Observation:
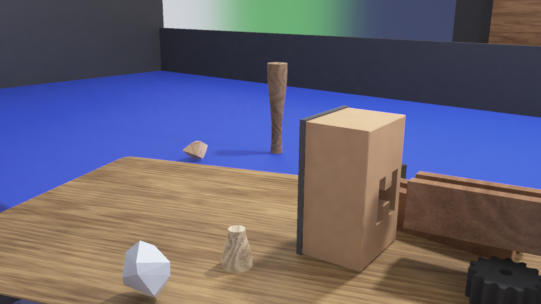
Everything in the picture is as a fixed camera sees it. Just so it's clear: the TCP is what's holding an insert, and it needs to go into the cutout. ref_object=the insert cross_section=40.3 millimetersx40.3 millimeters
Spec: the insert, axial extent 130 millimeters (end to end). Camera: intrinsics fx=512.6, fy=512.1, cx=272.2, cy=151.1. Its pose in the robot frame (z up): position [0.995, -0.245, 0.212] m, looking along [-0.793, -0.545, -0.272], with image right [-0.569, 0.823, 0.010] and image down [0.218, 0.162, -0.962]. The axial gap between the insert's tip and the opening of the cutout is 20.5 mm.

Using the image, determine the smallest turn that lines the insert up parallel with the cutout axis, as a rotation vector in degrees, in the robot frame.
[0, 0, -6]
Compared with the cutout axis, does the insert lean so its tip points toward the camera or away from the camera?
Toward
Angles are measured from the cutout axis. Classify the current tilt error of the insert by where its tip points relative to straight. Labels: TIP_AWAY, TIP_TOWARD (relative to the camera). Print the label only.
TIP_TOWARD
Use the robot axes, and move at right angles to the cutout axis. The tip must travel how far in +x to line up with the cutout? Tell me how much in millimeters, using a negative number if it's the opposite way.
1
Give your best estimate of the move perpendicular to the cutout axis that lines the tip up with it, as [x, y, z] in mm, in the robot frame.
[1.2, 0.0, -2.1]
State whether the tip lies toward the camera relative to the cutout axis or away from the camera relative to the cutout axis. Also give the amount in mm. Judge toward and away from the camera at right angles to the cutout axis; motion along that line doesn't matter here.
Can't tell exactly from this view: probably between 2 mm toward and 9 mm away. A closer look or another angle would help.
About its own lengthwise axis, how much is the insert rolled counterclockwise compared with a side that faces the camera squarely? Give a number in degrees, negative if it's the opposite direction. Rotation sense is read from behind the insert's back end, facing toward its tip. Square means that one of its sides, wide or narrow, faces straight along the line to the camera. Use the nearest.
17
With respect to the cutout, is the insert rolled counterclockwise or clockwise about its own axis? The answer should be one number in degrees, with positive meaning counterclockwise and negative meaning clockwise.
-4
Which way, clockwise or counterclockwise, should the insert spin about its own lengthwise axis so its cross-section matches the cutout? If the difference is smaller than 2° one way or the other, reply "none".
Counterclockwise
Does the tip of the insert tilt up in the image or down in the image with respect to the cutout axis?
Down
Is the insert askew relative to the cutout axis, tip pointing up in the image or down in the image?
Down
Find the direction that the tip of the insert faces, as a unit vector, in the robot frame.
[0.11, -0.99, 0.00]
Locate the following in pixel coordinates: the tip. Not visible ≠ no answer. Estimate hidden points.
[410, 198]
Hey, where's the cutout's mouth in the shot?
[387, 196]
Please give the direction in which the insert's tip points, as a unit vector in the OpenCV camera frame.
[-0.88, -0.14, 0.46]
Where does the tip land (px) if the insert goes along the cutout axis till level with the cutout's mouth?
[388, 193]
